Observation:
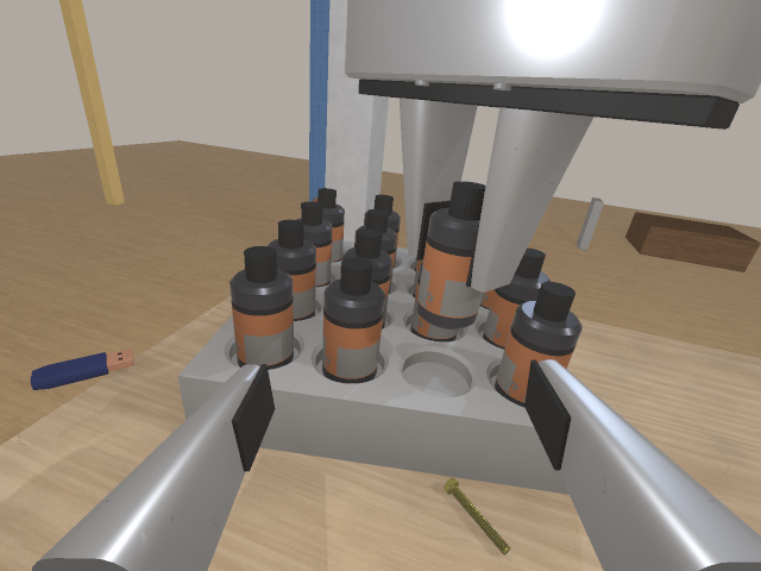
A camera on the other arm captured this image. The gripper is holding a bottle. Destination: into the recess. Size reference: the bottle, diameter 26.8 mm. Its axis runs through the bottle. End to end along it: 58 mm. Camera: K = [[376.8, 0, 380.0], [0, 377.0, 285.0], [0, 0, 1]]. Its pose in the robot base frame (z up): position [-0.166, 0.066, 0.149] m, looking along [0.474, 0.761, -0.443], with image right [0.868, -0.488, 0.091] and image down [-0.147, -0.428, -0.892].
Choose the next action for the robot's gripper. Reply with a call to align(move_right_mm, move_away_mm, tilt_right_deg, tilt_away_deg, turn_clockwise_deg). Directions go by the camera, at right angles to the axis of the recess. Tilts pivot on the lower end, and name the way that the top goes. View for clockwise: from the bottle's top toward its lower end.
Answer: align(1.3, -2.2, 0, 0, 0)

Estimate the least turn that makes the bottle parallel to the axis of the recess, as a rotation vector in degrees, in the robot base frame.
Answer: [0, 0, 0]

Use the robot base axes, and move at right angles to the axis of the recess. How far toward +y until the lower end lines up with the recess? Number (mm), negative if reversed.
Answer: -2.5

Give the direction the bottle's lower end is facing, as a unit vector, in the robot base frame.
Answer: [0.00, 0.00, -1.00]

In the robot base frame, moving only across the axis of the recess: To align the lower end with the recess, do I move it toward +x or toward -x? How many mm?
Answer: 0.6 mm -x

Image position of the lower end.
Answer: [445, 315]

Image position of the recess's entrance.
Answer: [437, 369]

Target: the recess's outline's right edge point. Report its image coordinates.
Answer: [472, 377]

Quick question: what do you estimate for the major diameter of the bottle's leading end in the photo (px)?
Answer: 52

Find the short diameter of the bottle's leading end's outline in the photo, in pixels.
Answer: 25

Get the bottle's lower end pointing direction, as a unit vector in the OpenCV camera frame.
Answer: [-0.09, 0.89, 0.44]

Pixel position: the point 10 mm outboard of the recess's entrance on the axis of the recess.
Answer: [441, 352]

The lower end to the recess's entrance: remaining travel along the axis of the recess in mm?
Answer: 28.3 mm

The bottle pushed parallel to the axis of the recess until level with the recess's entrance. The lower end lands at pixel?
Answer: [435, 365]

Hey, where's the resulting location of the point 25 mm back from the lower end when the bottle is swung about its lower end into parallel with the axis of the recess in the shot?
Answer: [455, 264]
